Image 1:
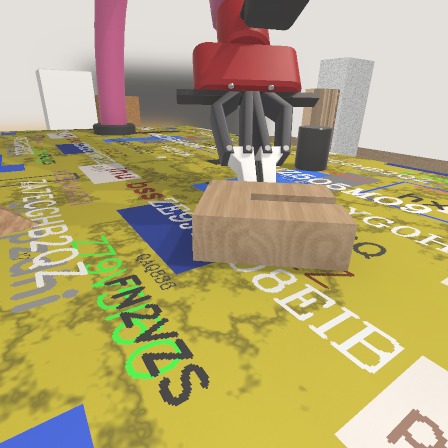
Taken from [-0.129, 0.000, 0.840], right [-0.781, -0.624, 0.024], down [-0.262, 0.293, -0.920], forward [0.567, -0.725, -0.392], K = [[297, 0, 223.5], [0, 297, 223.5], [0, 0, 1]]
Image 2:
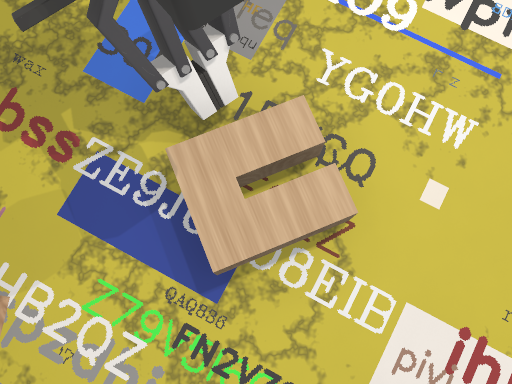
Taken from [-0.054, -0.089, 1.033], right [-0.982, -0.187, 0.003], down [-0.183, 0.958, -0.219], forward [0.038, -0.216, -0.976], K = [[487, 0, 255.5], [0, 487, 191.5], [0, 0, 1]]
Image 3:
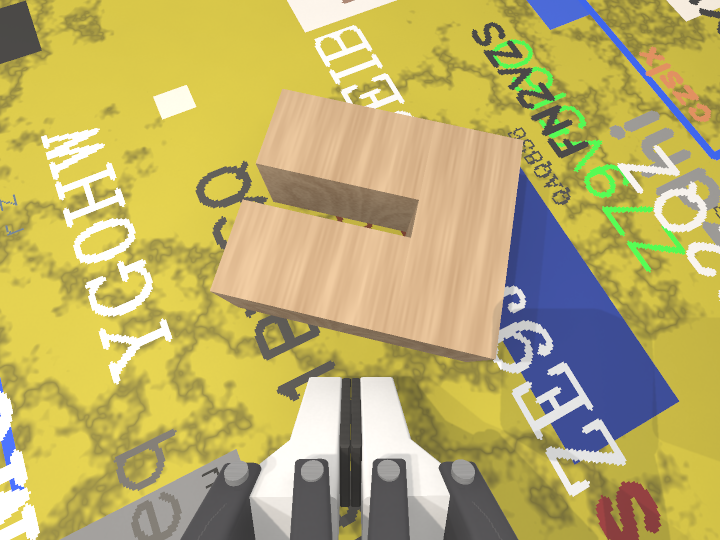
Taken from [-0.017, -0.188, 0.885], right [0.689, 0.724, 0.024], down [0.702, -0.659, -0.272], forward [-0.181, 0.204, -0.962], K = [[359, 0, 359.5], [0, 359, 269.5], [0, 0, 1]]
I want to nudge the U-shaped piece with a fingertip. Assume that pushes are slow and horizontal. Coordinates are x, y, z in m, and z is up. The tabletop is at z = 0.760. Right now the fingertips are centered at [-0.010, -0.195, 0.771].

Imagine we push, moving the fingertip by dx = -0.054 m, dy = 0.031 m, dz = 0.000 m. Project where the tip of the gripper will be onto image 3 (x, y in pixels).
[309, 216]

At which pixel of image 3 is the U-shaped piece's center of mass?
[380, 228]

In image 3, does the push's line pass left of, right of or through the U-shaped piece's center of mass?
Left of it

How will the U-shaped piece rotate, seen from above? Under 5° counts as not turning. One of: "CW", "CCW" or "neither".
CW
